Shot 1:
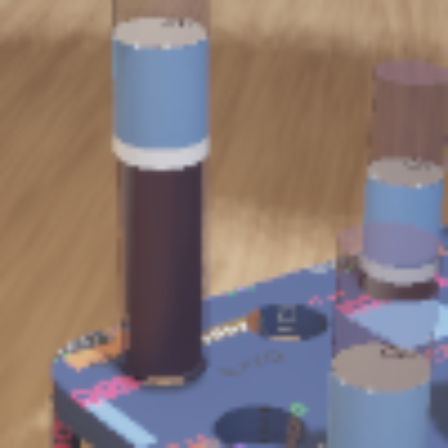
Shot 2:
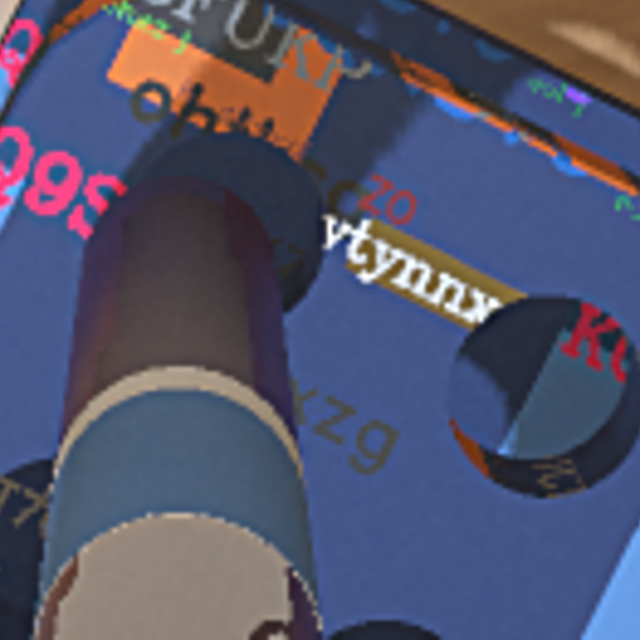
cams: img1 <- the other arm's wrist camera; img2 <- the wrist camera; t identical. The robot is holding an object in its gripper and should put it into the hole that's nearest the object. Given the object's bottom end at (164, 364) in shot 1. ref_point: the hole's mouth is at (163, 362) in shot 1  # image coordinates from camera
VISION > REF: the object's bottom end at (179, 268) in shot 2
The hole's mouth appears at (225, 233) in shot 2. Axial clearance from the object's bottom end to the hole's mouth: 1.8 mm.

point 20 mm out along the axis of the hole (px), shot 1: (164, 254)
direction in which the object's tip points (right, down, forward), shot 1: [-0.05, 0.89, 0.45]
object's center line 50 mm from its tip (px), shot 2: (178, 588)
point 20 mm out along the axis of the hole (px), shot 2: (242, 331)
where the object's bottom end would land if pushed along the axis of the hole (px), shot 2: (178, 260)
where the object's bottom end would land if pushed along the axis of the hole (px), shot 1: (164, 374)

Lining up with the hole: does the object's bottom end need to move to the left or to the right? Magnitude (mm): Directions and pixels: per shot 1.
0 mm

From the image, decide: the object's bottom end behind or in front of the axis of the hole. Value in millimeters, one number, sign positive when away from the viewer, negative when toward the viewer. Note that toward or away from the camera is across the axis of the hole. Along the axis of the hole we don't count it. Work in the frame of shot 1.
-4

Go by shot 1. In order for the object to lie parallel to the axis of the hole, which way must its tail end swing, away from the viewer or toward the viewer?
away

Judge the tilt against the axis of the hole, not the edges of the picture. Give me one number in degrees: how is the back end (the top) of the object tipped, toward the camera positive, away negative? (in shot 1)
+2°
